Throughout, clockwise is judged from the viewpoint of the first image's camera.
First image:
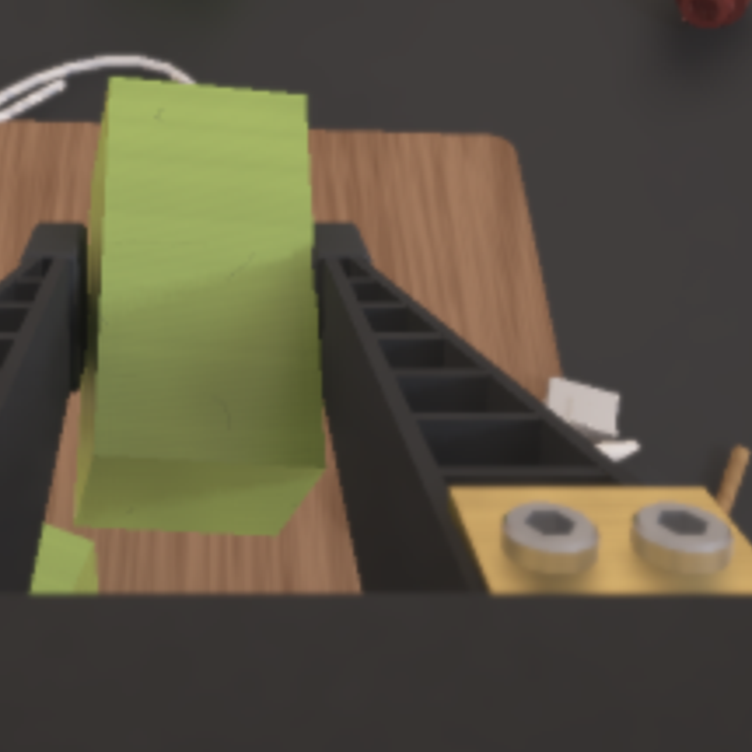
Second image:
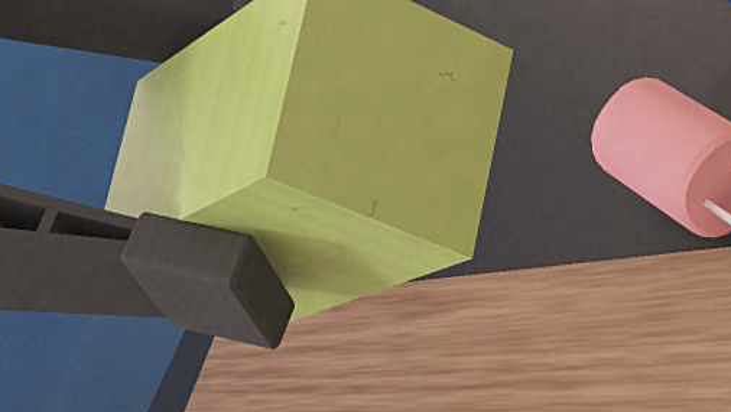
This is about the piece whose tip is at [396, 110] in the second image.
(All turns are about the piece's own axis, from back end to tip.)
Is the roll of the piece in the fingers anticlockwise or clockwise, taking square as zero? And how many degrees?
Clockwise, 9°
